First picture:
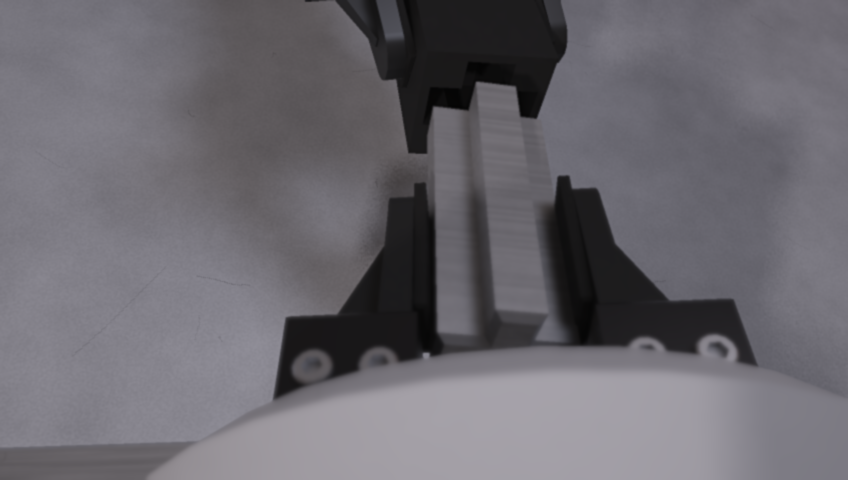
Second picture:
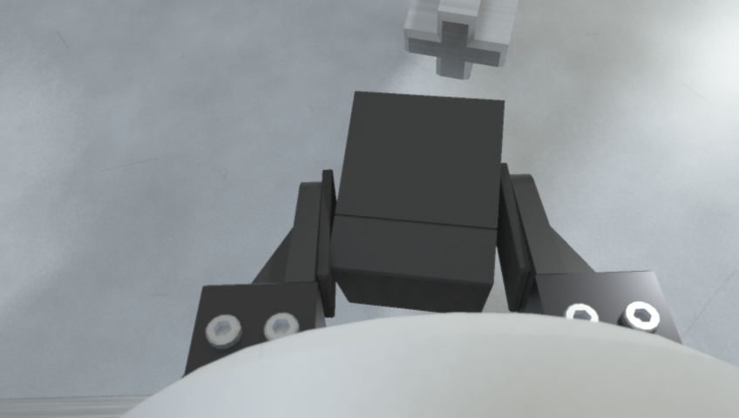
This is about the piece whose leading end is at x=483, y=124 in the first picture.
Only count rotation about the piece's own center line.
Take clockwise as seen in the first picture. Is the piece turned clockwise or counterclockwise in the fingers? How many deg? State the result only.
Clockwise, 13°
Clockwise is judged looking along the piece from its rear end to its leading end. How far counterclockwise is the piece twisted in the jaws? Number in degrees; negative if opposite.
-13
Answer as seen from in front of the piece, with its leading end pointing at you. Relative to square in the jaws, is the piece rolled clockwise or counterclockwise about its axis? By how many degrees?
Counterclockwise, 13°
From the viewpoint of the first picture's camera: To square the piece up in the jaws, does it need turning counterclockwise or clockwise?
Counterclockwise
